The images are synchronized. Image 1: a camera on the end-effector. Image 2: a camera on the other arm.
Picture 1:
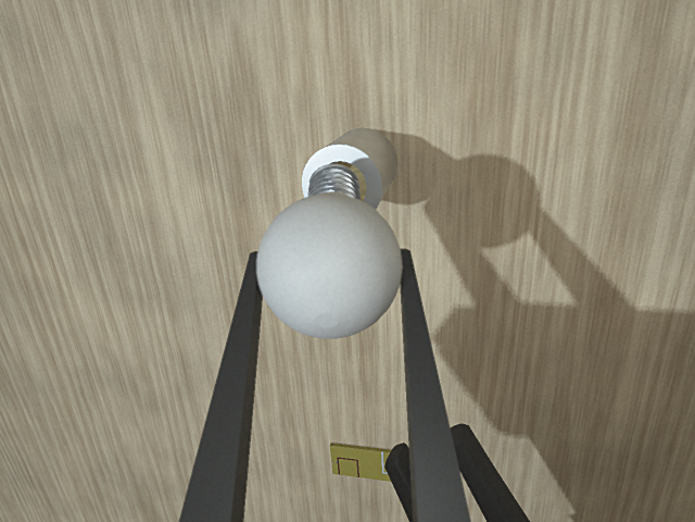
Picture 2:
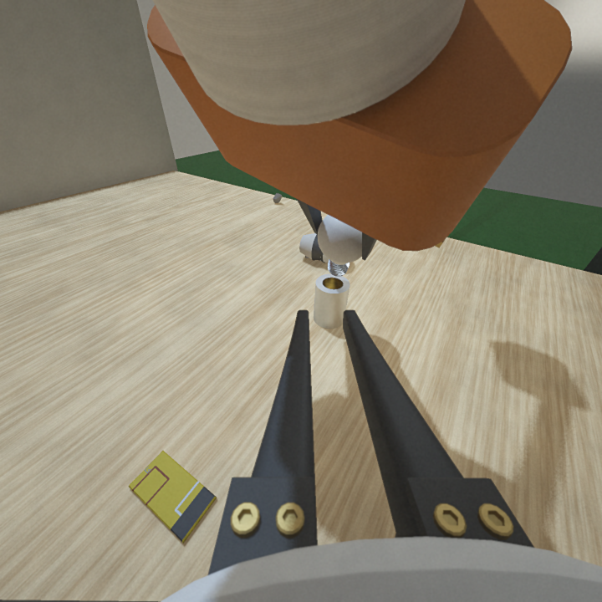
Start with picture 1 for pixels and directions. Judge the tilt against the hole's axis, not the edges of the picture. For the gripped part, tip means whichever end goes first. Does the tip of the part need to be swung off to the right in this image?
Yes.

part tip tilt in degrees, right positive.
-12

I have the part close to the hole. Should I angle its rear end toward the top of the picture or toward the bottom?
Top

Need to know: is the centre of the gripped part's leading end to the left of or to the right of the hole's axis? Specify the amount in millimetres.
1 mm right

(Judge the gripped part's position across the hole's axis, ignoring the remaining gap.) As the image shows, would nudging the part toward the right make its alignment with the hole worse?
Yes

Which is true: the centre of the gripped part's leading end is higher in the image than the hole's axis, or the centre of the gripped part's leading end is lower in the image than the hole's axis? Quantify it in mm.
4 mm higher
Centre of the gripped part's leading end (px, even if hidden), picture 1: (334, 184)
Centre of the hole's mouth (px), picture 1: (341, 186)
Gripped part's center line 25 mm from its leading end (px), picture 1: (331, 232)
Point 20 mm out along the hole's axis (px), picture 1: (326, 202)
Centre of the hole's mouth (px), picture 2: (332, 283)
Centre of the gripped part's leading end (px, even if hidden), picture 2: (337, 268)
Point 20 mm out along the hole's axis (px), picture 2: (335, 263)
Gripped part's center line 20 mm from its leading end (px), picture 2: (340, 253)
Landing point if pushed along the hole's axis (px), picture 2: (336, 281)
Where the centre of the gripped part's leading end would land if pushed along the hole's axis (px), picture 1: (343, 175)

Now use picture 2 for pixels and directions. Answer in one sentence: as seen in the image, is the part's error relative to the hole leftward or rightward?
Its error is rightward.
